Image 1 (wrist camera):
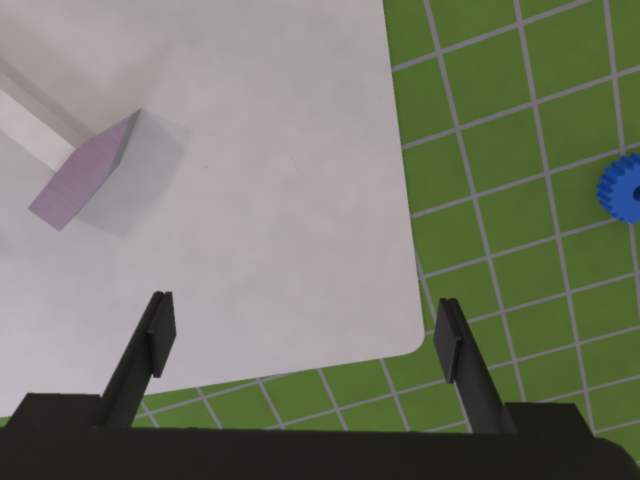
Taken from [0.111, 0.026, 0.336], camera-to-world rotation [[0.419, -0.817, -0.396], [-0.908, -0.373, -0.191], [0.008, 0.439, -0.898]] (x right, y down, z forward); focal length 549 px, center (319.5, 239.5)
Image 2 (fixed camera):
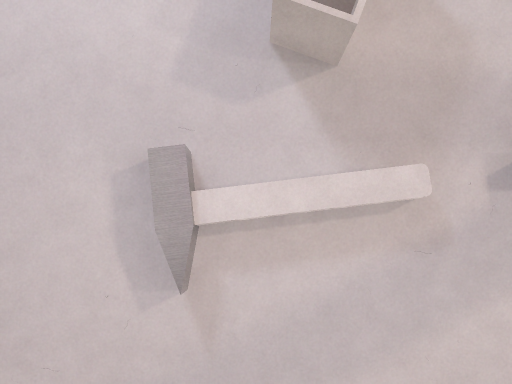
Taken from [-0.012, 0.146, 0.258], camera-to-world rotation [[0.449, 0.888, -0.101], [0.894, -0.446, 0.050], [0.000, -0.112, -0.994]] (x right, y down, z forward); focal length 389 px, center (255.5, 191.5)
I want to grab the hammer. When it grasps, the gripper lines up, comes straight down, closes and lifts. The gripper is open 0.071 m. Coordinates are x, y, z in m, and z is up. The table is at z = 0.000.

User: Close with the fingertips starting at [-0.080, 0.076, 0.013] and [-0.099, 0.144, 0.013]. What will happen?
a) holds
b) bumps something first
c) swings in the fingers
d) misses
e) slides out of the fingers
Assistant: e
